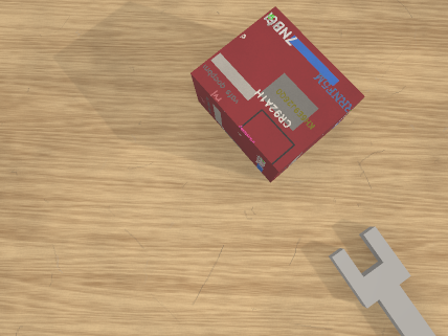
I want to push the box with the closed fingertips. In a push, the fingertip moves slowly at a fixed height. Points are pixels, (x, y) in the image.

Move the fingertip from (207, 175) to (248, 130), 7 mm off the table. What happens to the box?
It slides along with almost no turn.
